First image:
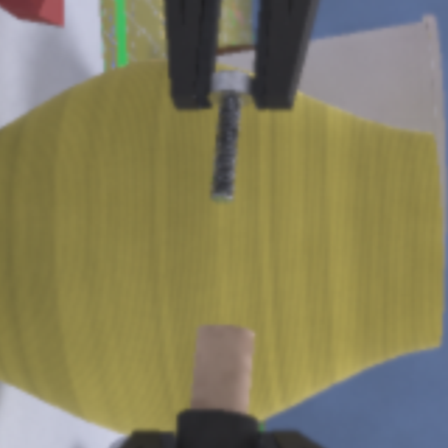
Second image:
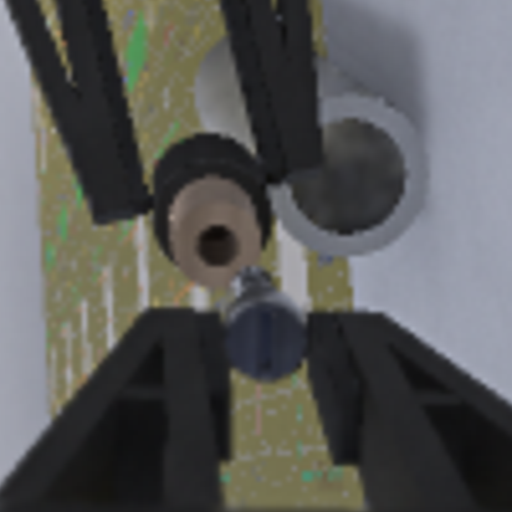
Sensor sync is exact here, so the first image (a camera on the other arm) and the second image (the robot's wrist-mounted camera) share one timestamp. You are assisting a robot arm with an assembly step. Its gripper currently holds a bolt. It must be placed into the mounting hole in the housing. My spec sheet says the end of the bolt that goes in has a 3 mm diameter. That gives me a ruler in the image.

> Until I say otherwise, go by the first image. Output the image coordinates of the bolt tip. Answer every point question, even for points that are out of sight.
(221, 199)
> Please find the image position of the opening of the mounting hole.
(225, 331)
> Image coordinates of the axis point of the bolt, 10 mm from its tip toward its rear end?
(228, 125)
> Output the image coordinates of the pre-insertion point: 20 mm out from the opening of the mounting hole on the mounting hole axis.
(239, 179)
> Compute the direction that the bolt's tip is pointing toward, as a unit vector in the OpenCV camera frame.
[-0.10, 0.97, -0.24]
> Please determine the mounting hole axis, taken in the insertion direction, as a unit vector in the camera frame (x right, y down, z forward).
[-0.10, 0.96, -0.25]
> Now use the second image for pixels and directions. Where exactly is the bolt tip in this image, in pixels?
(252, 285)
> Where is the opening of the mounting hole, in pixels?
(217, 246)
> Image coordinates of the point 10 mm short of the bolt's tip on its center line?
(260, 317)
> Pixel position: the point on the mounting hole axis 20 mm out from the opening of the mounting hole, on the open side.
(227, 306)
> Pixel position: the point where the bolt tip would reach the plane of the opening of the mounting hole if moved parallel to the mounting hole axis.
(241, 235)
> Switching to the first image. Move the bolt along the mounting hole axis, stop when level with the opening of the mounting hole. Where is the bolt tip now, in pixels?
(209, 329)
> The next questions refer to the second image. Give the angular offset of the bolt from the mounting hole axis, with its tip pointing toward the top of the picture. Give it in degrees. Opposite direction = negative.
0
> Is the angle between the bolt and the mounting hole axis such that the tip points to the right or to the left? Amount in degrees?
0 degrees
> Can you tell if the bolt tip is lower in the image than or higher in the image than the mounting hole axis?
higher
